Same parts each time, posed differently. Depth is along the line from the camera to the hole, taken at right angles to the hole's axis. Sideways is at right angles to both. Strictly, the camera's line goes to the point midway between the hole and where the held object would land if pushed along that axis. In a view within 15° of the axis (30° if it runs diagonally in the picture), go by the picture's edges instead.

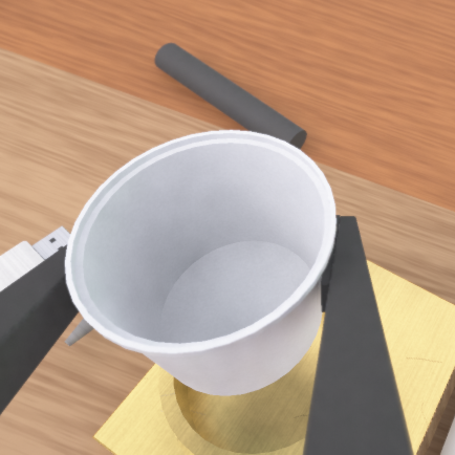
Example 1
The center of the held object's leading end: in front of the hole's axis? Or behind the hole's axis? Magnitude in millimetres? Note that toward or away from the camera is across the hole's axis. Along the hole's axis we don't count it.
behind, 4.1 mm
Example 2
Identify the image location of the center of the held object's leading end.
(242, 309)
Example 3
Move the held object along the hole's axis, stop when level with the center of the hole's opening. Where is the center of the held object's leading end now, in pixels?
(255, 342)
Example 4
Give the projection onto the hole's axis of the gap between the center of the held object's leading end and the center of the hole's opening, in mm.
24.4 mm

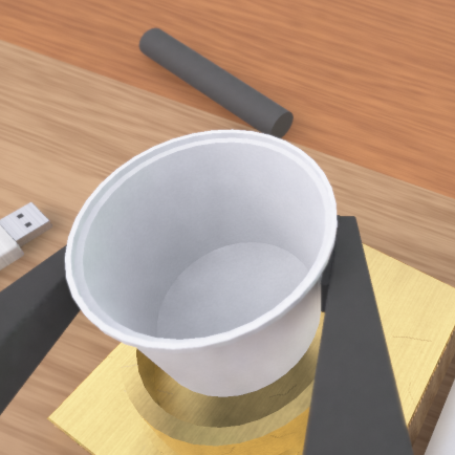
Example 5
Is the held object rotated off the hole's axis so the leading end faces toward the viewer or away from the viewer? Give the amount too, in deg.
away, 2.7 deg
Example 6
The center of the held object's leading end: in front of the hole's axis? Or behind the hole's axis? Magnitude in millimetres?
in front, 0.8 mm
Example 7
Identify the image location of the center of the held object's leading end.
(240, 310)
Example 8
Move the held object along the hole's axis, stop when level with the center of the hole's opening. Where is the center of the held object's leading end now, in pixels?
(243, 322)
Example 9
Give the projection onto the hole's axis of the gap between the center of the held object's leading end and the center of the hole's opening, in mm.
6.9 mm

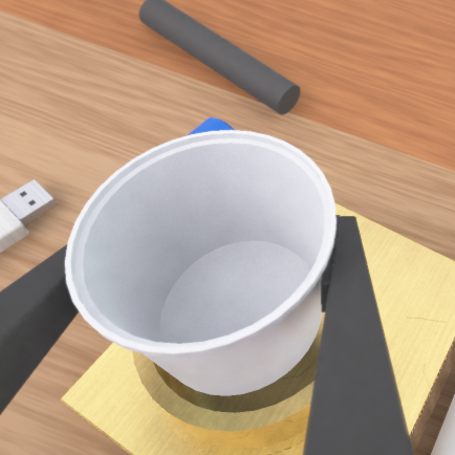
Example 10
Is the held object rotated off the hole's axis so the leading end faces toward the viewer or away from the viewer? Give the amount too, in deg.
away, 0.1 deg
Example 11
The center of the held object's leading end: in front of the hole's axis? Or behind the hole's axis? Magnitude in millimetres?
in front, 0.2 mm
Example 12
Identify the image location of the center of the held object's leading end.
(242, 309)
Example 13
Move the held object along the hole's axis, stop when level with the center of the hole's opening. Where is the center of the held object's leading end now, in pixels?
(242, 309)
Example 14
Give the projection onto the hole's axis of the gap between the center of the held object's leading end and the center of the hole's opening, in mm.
0.2 mm

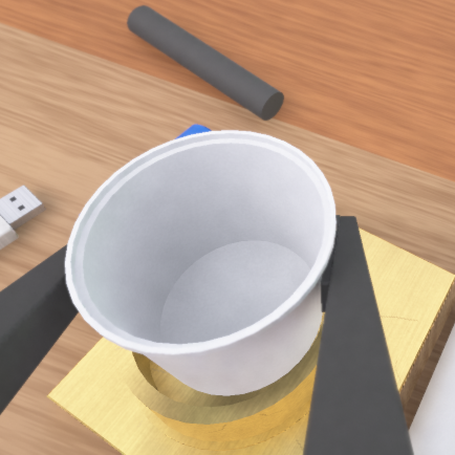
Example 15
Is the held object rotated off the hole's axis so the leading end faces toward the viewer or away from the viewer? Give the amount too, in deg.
away, 0.1 deg
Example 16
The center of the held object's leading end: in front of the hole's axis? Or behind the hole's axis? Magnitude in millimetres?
in front, 6.9 mm
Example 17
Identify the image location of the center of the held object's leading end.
(242, 309)
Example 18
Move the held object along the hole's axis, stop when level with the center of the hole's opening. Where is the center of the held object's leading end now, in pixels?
(246, 319)
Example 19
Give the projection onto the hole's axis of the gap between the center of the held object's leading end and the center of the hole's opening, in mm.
7.2 mm

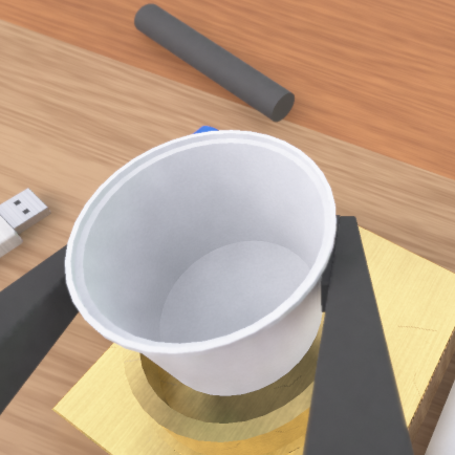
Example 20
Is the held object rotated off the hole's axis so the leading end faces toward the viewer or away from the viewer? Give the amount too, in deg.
0.0 deg
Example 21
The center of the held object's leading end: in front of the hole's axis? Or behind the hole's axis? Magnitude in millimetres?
0.0 mm
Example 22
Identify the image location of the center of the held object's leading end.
(242, 309)
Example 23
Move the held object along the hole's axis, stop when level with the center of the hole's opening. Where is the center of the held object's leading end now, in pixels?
(244, 314)
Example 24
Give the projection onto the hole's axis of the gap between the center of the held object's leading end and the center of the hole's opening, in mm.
3.1 mm

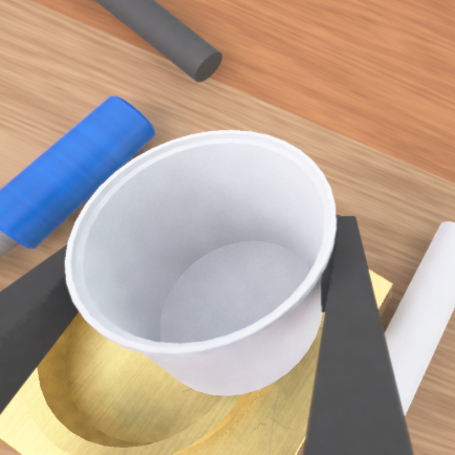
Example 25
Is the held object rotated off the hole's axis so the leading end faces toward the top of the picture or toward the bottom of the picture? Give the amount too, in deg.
down, 15.2 deg
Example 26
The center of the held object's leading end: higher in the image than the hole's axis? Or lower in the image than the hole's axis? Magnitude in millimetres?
higher, 5.5 mm
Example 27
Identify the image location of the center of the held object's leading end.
(242, 309)
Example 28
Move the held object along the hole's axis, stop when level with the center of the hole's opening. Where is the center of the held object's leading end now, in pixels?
(245, 313)
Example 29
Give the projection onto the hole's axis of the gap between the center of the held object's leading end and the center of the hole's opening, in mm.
7.3 mm

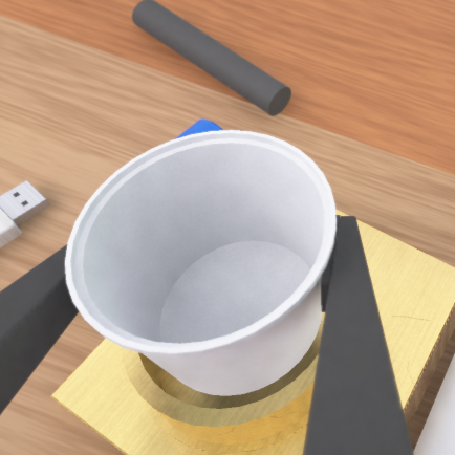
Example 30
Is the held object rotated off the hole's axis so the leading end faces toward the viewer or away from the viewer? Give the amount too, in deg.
toward, 0.1 deg
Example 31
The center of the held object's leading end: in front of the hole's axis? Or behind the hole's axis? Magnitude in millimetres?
in front, 3.8 mm
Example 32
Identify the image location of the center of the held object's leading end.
(242, 309)
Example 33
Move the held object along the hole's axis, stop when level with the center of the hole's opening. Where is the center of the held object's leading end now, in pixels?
(244, 313)
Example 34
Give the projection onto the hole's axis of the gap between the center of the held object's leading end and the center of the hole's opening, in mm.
3.0 mm

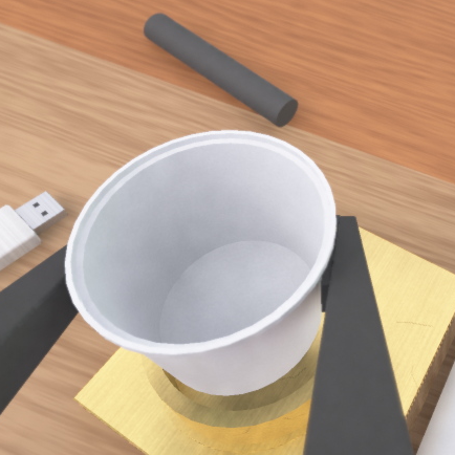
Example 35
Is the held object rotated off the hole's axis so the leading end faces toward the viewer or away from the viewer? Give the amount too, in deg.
away, 0.2 deg
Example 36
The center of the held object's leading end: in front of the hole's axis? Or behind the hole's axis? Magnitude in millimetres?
in front, 4.4 mm
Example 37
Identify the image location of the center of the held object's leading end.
(242, 309)
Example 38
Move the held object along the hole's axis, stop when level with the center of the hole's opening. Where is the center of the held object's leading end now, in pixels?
(249, 326)
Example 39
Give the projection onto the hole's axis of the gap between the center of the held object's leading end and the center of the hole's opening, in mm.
11.9 mm
